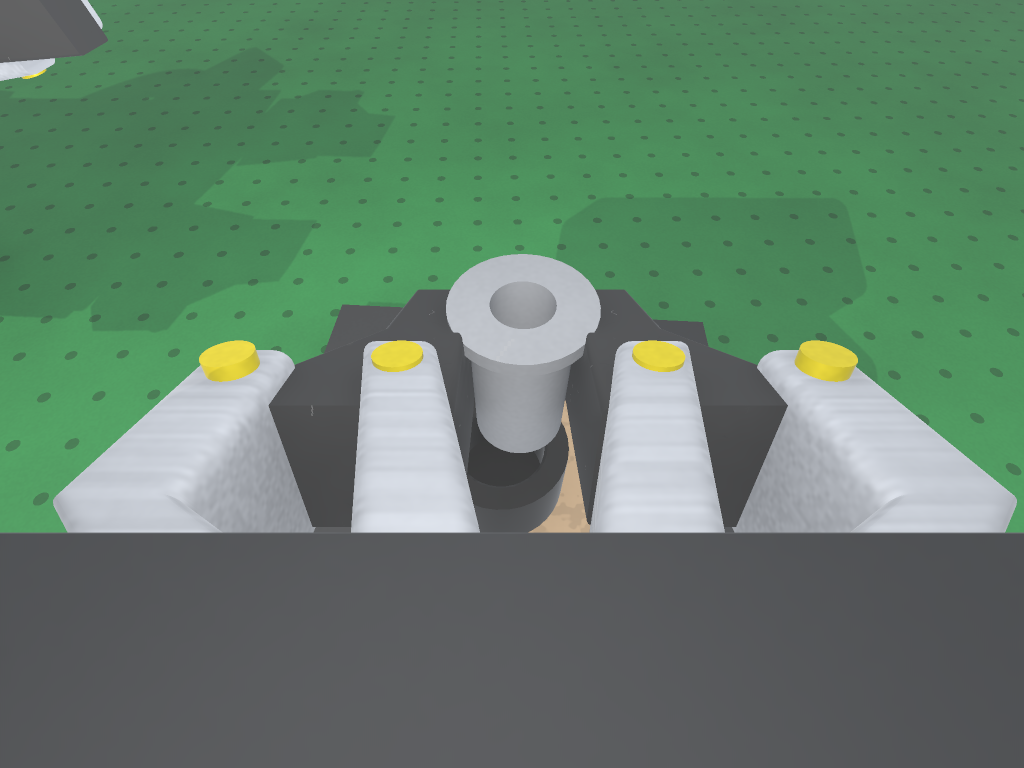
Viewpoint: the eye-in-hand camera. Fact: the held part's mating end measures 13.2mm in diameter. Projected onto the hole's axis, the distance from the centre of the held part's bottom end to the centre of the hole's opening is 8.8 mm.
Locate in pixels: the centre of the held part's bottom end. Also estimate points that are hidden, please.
(519, 415)

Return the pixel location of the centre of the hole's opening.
(501, 444)

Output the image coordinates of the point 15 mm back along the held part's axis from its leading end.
(521, 354)

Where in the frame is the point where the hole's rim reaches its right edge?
(544, 444)

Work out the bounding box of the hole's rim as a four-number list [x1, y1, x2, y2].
[457, 407, 544, 485]

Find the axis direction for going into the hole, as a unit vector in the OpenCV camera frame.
[0.00, 0.59, 0.81]

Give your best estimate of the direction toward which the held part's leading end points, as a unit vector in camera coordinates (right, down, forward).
[0.00, 0.59, 0.81]

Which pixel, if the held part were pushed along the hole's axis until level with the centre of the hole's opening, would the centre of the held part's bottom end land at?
(517, 442)

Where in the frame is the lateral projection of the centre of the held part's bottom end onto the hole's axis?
(500, 417)

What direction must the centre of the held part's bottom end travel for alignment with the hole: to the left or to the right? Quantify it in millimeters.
3 mm left

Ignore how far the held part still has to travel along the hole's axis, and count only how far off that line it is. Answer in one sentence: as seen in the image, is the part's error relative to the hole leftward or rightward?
Its error is rightward.

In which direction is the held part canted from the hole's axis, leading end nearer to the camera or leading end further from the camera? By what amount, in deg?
0°
